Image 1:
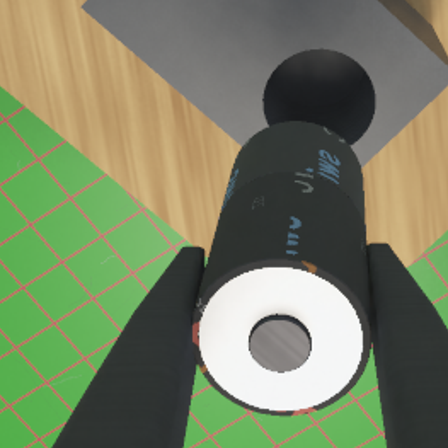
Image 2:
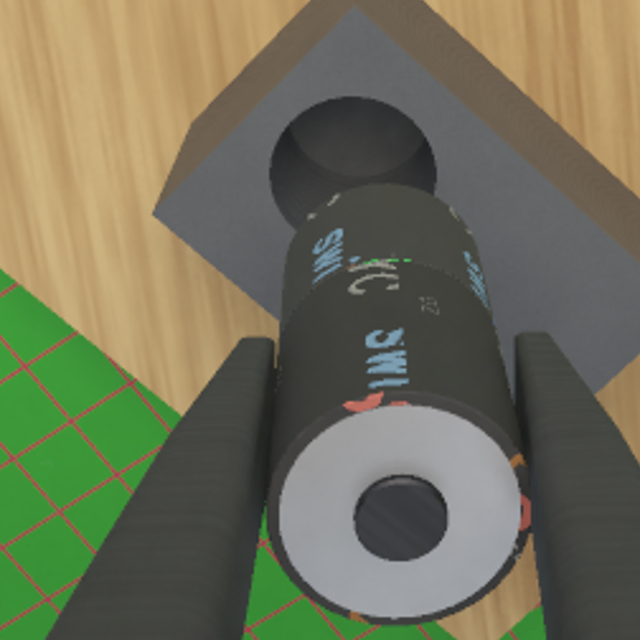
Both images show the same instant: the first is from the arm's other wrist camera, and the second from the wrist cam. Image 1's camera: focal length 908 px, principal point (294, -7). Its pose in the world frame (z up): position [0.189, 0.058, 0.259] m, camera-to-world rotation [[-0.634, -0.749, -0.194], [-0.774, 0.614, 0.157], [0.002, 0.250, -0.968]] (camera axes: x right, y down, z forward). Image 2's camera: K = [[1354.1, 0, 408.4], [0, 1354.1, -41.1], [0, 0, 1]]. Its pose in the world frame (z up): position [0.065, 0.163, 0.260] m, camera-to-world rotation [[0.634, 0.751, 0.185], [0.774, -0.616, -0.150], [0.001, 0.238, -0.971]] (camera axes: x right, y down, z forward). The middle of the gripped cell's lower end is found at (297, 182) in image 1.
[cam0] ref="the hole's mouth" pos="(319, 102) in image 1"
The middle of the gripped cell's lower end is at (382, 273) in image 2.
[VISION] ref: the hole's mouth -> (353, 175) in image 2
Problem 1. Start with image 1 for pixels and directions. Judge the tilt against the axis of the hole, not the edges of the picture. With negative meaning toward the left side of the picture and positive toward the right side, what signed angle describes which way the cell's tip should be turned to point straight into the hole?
-3°
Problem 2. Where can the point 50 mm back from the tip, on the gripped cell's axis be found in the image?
(280, 340)
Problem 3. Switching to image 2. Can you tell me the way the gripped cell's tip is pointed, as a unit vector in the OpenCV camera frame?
[-0.05, -0.24, 0.97]
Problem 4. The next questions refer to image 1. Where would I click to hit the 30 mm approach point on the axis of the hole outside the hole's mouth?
(323, 156)
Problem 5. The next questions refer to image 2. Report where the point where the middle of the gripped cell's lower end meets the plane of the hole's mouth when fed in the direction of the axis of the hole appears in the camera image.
(386, 164)
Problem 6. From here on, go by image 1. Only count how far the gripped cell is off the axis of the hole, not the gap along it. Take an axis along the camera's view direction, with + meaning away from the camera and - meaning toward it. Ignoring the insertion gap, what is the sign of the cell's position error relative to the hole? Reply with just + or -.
+
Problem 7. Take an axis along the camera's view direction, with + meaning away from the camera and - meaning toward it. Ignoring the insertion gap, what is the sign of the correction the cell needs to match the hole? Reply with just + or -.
-
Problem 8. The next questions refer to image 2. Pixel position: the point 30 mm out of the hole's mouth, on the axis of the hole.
(344, 261)
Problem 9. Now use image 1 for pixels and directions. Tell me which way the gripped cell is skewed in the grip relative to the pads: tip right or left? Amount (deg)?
right, 3°
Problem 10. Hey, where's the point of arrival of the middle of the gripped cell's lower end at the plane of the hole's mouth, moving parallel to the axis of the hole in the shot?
(296, 110)
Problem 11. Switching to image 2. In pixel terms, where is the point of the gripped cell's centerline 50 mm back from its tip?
(400, 513)
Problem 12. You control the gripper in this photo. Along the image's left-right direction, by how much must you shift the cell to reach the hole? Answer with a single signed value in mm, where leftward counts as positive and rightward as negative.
+5 mm
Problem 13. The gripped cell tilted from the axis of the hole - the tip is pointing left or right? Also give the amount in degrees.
left, 3°
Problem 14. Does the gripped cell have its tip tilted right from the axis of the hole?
no
